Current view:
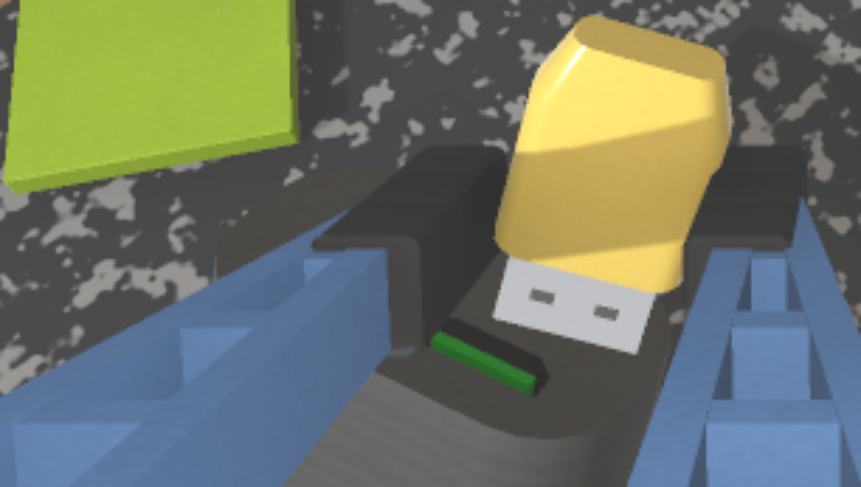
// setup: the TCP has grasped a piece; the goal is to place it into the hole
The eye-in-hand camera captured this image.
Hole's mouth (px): x=484, y=351
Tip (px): x=568, y=322
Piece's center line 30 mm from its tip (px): x=644, y=69
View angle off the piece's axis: 47.9 degrees
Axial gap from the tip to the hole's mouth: 7.0 mm
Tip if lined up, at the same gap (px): x=494, y=298
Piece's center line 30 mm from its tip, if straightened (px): x=622, y=65
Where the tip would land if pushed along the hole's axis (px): x=557, y=375

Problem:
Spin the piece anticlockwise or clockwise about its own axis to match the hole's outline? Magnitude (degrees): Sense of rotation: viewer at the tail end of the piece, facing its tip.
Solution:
Clockwise, 18.9 degrees

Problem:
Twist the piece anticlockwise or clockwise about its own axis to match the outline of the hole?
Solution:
Clockwise

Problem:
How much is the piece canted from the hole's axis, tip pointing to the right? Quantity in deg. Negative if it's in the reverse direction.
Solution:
-3.6

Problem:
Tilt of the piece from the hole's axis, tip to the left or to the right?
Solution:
Left

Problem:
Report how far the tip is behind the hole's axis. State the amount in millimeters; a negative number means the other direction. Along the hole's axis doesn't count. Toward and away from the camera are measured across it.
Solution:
-1.8

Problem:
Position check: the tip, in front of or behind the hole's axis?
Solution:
In front
